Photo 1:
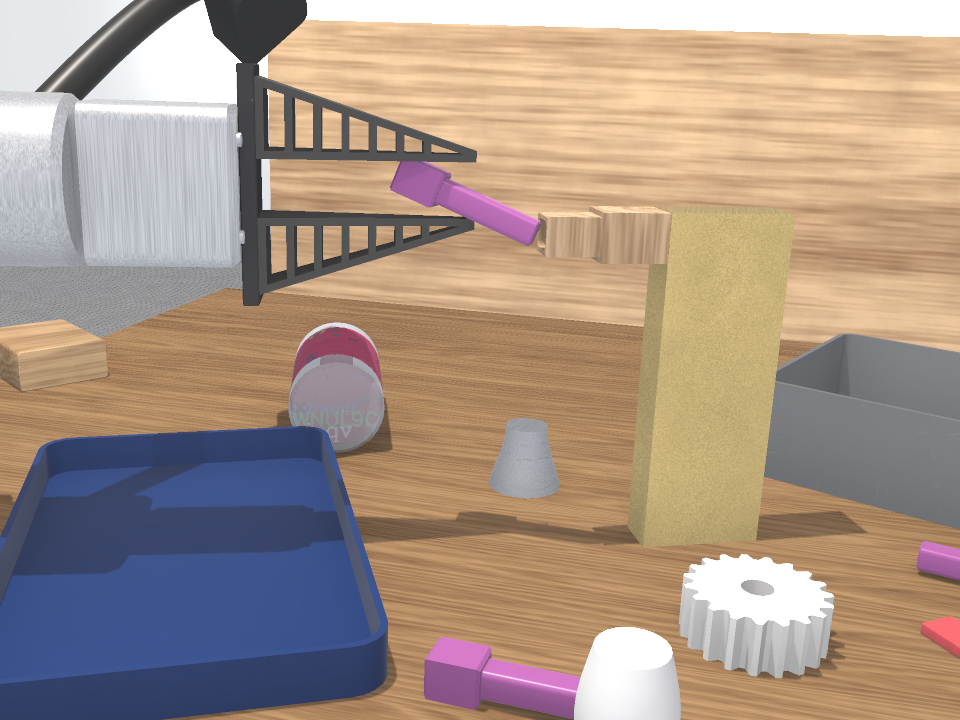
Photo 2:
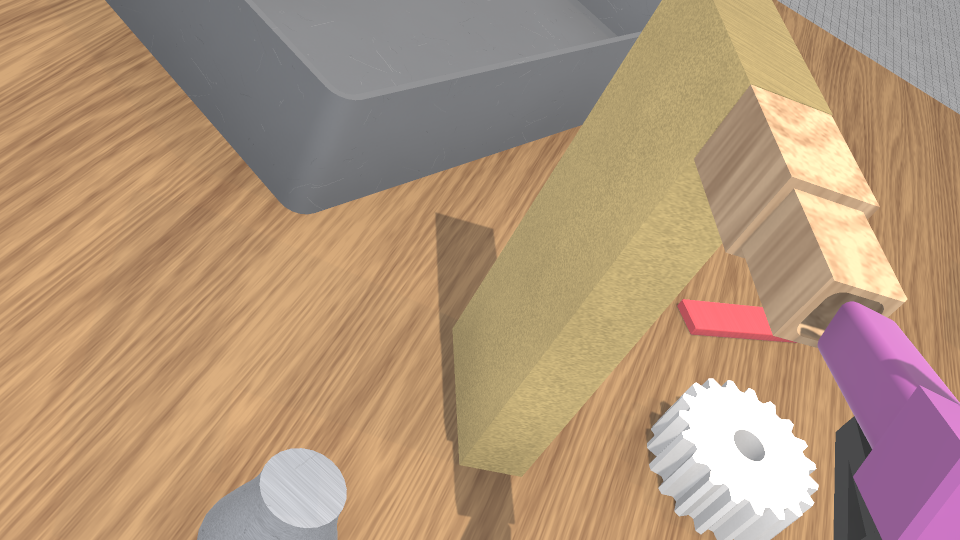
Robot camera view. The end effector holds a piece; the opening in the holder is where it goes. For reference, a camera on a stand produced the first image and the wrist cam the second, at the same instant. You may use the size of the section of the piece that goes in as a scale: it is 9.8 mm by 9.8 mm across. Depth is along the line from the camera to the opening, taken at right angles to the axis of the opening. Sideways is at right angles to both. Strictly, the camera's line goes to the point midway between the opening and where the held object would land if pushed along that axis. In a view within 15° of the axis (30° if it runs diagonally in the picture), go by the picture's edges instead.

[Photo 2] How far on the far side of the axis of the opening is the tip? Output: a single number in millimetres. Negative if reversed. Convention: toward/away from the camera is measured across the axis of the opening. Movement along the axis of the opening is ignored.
1.4
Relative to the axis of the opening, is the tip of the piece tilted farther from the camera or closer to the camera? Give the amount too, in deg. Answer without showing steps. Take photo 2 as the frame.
31° farther
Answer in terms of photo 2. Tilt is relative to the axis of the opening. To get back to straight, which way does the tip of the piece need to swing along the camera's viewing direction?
Toward the camera
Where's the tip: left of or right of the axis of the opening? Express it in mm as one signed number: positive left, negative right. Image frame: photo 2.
-1.3
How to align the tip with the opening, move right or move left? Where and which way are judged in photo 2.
left
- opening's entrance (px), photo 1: x=542, y=234
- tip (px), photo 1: x=535, y=234
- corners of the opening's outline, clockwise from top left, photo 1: x=539, y=217, x=546, y=221, x=545, y=251, x=537, y=246
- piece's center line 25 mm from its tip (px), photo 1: x=475, y=206
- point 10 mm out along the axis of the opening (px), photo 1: x=516, y=233
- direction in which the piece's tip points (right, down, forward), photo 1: [0.90, 0.43, -0.08]
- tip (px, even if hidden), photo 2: x=856, y=335
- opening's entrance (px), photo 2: x=840, y=319
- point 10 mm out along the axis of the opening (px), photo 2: x=861, y=369
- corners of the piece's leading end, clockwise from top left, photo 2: x=847, y=301, x=895, y=325, x=865, y=369, x=817, y=345
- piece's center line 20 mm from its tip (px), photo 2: x=891, y=387
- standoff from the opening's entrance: 3.0 mm
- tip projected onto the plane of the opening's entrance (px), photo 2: x=850, y=321
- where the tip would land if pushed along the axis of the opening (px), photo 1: x=543, y=234
